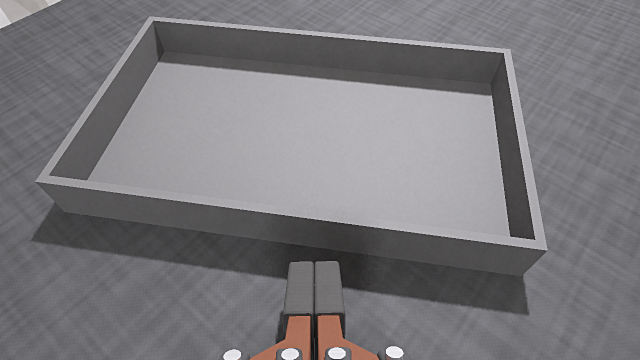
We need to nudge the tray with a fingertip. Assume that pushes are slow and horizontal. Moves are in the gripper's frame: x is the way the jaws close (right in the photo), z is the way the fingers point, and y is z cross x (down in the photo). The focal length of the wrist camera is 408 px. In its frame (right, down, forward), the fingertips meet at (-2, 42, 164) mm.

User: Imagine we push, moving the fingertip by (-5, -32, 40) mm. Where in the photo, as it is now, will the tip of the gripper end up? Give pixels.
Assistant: (303, 179)

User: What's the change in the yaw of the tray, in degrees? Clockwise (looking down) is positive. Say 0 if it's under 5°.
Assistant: 0
